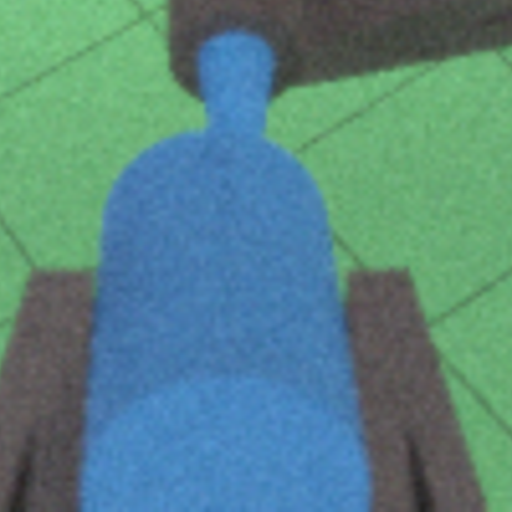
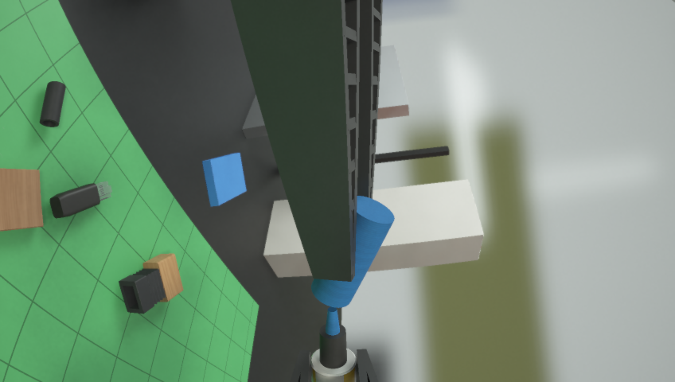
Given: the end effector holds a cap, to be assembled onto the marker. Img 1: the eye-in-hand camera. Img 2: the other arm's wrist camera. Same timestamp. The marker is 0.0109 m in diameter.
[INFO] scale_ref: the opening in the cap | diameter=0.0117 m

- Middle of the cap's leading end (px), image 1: (214, 229)
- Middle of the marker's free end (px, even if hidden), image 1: (237, 158)
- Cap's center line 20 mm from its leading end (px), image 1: (220, 363)
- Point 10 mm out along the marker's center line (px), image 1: (238, 263)
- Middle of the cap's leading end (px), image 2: (331, 292)
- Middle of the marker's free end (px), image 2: (332, 309)
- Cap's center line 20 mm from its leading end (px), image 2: (352, 249)
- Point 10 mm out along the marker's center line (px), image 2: (331, 286)
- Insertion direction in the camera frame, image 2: [0.01, 0.96, 0.28]
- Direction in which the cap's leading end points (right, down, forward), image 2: [-0.35, 0.85, 0.39]
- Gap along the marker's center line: 6.1 mm
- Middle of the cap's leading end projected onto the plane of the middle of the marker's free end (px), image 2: (331, 306)
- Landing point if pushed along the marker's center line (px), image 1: (214, 165)
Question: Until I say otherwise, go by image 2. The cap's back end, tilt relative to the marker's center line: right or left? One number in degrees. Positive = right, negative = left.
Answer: 21
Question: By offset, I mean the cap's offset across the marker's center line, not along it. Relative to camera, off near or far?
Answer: Far
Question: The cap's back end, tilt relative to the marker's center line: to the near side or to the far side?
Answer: Near side
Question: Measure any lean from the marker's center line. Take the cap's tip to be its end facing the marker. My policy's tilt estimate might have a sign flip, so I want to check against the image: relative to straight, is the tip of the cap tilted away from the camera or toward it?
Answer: The tip is tilted away from the camera.
